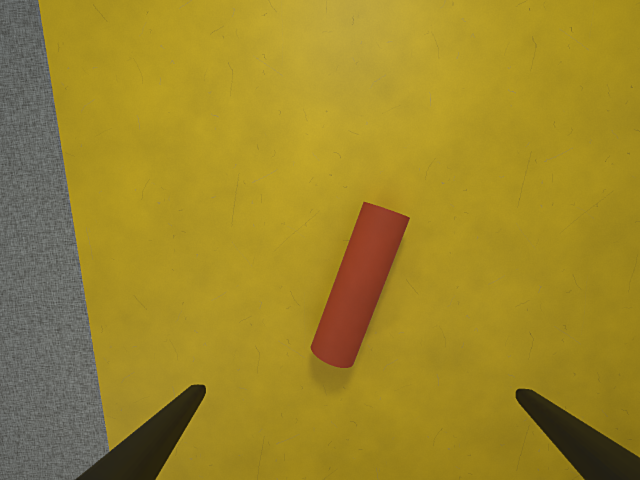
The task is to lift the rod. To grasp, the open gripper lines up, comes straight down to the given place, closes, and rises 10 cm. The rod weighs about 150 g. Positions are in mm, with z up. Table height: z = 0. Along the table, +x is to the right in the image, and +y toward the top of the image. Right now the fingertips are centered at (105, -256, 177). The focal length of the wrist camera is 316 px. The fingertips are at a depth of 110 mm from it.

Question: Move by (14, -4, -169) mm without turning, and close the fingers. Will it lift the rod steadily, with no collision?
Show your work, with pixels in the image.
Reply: Open fingertips: (295, 282) and (418, 282)
Their height above the table: 8 mm
Way in: clear.
The fingers overlap it by 32 mm from their tips.
Width at the pads: 43 mm
Once gripped, the pads press on it about 20° from head-on.
Weight: about 150 g
Center of mass: (358, 284), 2 mm horizontally from the middle of where it's gripped
The pads can hold that.
Answer: Yes.
